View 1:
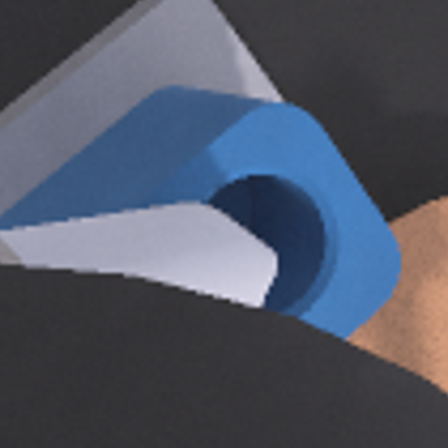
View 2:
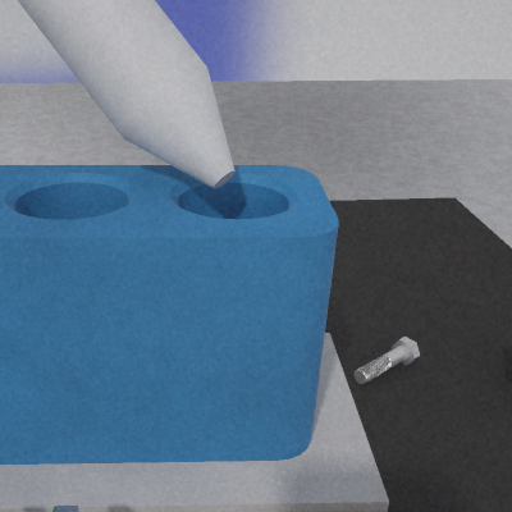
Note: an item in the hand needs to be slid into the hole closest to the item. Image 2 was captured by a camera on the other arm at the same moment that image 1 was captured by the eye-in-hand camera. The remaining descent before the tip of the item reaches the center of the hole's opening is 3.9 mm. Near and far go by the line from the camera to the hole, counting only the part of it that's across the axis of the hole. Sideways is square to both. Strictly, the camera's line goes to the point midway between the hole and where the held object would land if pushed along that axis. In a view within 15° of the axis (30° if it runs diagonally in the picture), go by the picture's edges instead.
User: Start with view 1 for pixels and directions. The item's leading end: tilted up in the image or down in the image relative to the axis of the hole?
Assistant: Up
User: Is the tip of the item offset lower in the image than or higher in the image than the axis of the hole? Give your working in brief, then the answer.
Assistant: Leading end at (262, 263), hole at (263, 248)
Gap along the axis ≈ 3.9 mm
Pushed straight in, it lands at (254, 259)
Its miss has a component of 13.0 px down in the image
Scale that way ≈ 5.24 px/mm
Offset = 13.0 / 5.24 = 2.5 mm
Answer: Lower
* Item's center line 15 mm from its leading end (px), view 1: (220, 273)
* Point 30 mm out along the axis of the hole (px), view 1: (327, 280)
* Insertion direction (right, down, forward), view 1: [-0.16, -0.14, 0.98]
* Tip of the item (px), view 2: (224, 179)
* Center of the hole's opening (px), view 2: (233, 194)
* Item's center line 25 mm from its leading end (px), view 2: (163, 101)
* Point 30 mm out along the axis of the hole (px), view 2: (238, 68)
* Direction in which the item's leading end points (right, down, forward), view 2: [0.61, 0.79, -0.06]
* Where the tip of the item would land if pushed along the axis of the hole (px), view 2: (223, 194)
